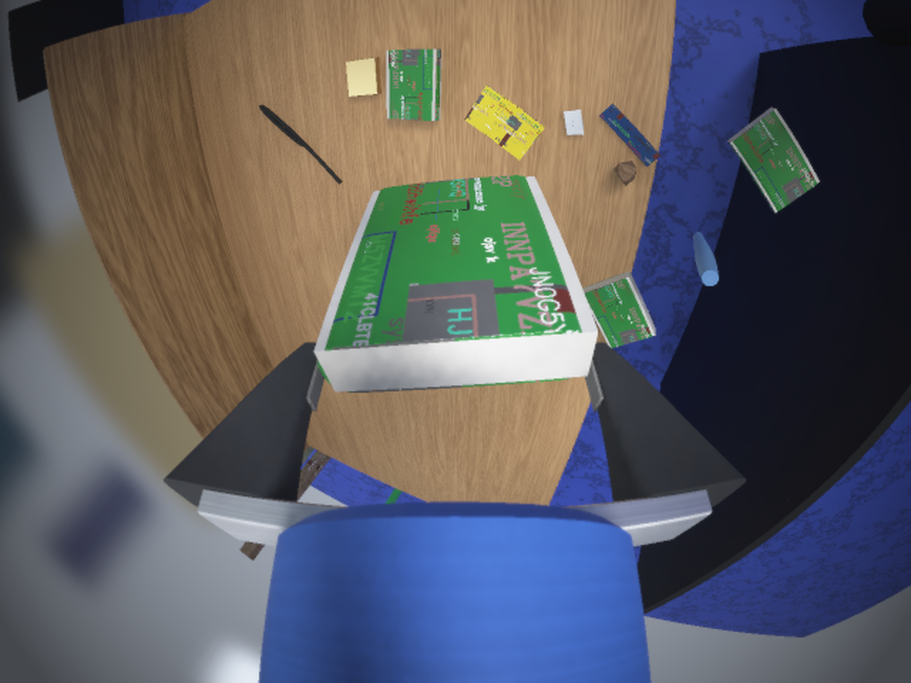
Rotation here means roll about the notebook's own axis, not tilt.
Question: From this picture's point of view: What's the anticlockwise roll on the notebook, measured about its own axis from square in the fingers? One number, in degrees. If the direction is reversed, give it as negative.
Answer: +6
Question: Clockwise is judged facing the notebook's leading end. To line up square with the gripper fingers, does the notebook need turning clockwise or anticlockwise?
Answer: Anticlockwise
